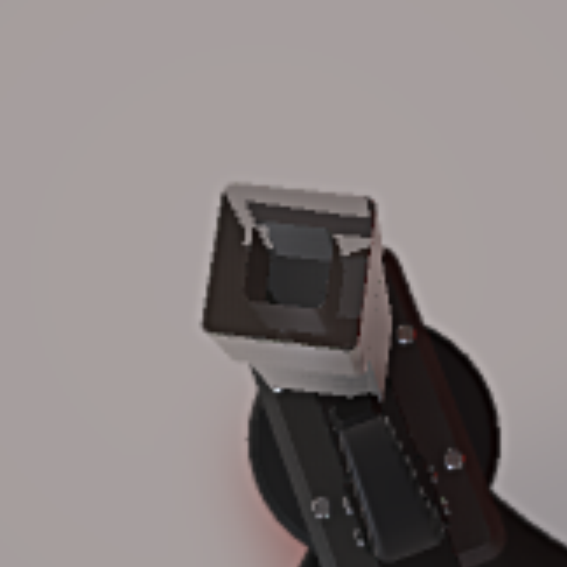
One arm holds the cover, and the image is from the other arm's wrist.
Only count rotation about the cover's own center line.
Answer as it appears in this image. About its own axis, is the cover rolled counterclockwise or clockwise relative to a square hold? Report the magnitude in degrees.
clockwise, 28°
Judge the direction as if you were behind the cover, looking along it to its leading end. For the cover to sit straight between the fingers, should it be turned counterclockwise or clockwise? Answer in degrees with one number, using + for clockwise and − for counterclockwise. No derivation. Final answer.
28
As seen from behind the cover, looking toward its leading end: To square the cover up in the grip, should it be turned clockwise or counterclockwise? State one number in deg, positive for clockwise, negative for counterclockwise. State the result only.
28
